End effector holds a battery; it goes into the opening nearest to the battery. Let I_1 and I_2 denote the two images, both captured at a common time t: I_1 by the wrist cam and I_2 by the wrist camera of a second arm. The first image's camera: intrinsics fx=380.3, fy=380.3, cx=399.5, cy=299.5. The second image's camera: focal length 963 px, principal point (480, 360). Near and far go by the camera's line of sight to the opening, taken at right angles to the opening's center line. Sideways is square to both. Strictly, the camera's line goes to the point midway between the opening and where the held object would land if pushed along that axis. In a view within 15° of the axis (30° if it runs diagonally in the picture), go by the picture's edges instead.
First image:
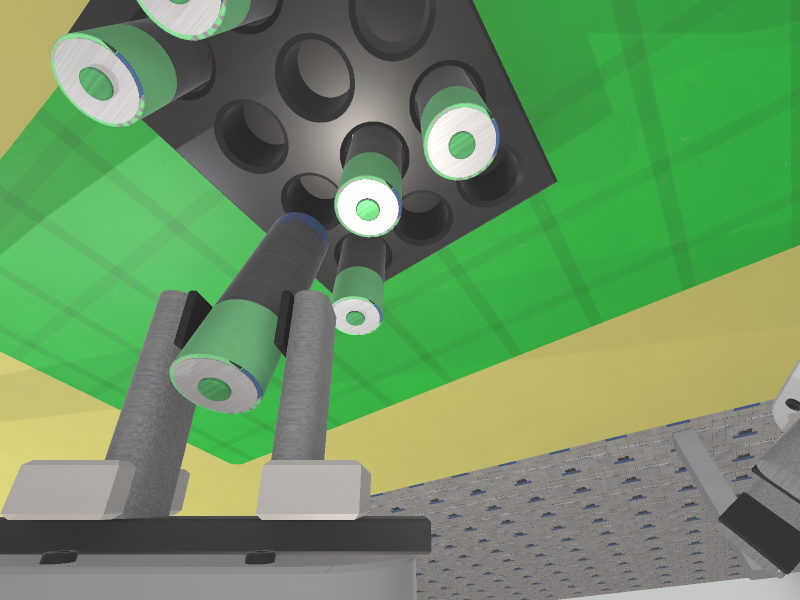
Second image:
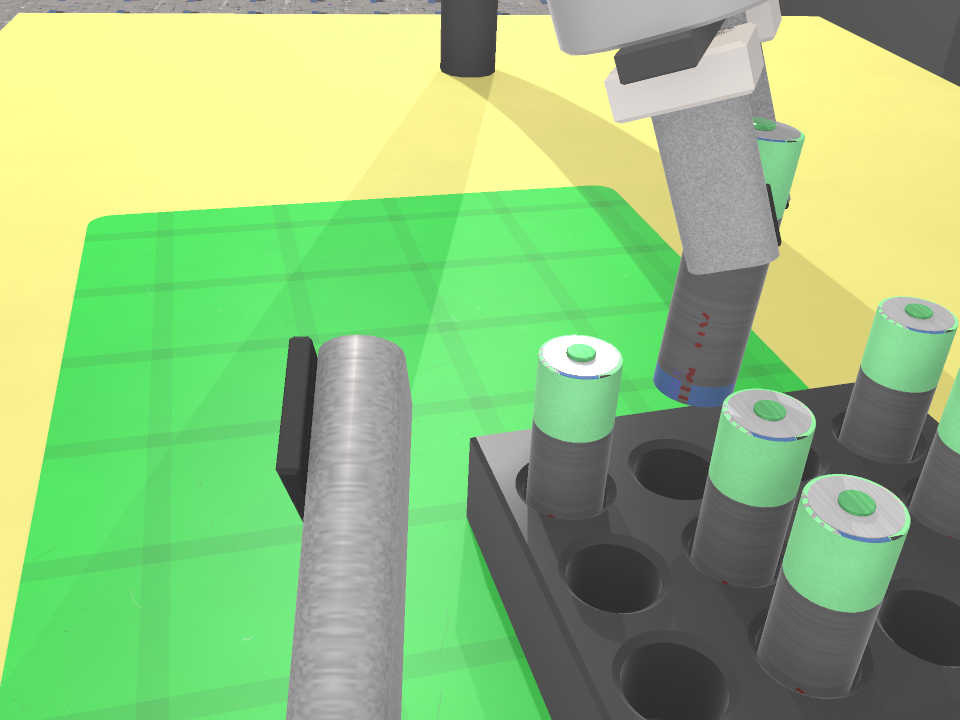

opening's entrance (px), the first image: (313, 204)
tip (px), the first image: (301, 237)
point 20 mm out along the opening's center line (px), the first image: (304, 228)
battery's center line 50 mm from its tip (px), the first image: (249, 328)
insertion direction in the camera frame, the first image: [0.00, -0.66, 0.76]
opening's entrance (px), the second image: (676, 468)
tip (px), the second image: (692, 387)
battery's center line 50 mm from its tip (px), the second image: (738, 208)
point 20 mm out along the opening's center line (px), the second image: (688, 409)
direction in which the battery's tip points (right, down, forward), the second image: [-0.11, 0.87, 0.48]
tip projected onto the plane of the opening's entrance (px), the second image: (676, 468)
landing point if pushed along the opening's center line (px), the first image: (313, 204)
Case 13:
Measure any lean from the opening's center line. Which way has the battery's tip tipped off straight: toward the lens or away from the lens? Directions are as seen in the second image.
Toward the lens, by 4°.
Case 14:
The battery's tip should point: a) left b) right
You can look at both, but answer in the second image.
b
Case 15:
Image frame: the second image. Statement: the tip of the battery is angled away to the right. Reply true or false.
false
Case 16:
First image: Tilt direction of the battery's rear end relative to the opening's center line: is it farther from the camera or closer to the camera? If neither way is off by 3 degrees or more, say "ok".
ok
